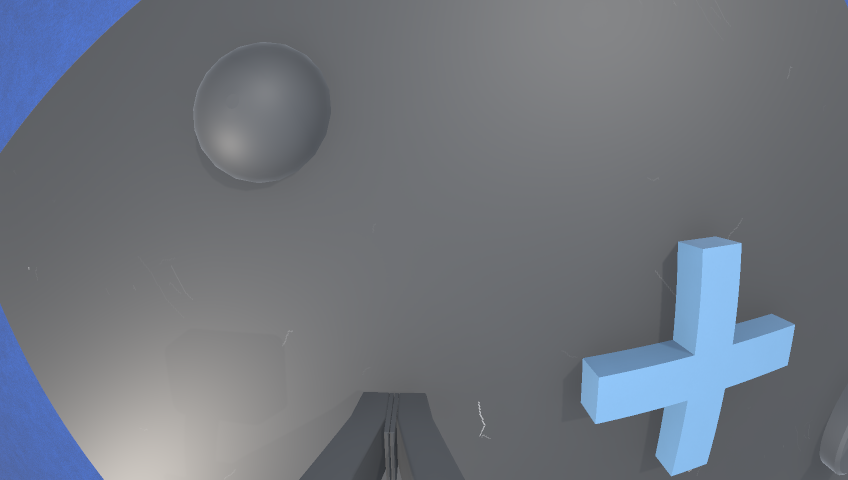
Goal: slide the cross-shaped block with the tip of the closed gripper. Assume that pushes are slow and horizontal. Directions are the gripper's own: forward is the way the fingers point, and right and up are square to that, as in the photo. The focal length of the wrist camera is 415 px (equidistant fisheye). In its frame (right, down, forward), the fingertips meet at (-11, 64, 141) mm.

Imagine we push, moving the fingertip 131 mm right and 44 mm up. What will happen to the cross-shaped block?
It slides, and turns clockwise by about 40° (seen from above).

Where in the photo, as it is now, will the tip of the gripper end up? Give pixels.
(725, 293)

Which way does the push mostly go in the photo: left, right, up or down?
right

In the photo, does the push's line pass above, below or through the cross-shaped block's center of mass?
Above it
